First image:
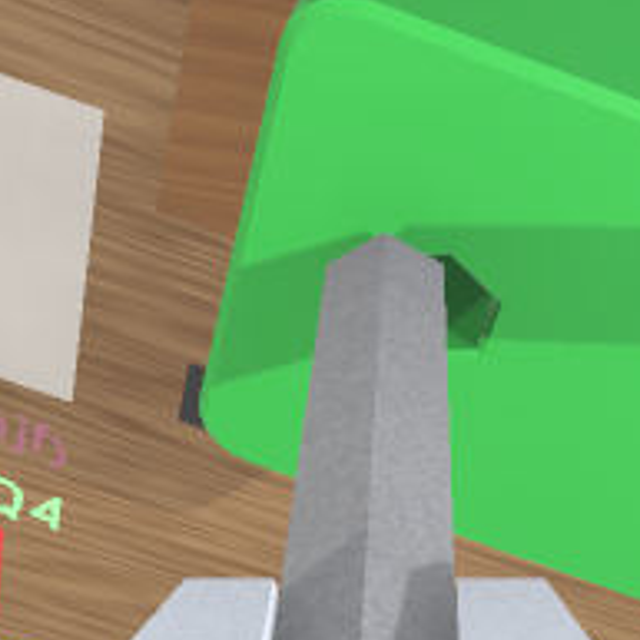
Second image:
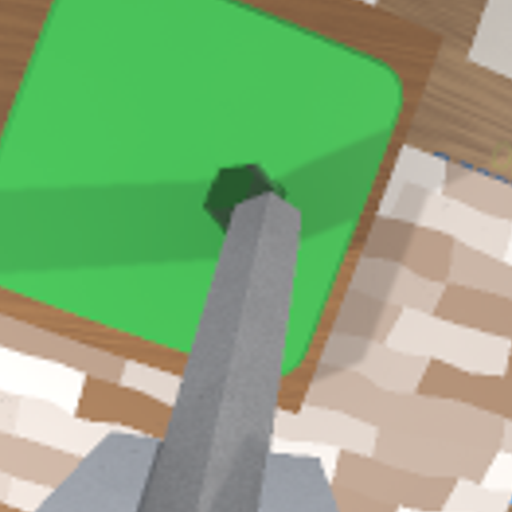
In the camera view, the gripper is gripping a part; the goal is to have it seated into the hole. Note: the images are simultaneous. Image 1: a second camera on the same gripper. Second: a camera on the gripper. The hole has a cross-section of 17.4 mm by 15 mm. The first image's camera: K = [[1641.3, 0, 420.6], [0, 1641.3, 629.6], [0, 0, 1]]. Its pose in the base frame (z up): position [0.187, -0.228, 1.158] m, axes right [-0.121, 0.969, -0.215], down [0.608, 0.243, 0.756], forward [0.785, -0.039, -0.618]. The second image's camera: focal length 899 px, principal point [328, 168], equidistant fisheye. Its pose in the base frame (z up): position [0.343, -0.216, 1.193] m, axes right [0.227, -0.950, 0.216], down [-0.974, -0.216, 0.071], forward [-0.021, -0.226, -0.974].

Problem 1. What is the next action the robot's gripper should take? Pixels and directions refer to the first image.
Tilt the part's tail end 6° left and 21° away from the camera, pivoting on its tip. Twist it 17° clockwise, as seen from its tail end. Move the part 5.9 mm right and 3.6 mm away from the camera. Then push it straight in.
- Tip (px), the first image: [385, 297]
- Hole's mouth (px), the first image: [430, 309]
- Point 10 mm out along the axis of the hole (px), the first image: [413, 360]
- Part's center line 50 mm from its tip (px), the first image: [376, 477]
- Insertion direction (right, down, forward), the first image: [0.21, -0.76, 0.62]
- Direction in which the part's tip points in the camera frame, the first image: [0.00, -0.53, 0.85]
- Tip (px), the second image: [267, 226]
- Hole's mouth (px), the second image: [245, 199]
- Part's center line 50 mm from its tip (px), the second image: [239, 351]
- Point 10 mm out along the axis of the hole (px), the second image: [251, 204]
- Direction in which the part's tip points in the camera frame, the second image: [0.03, -0.36, 0.93]
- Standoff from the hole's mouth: 4.8 mm
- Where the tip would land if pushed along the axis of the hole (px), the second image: [263, 223]
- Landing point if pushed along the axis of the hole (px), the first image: [394, 273]

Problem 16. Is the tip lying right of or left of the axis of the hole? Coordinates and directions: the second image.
Right

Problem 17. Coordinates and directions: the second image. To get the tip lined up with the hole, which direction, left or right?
Left
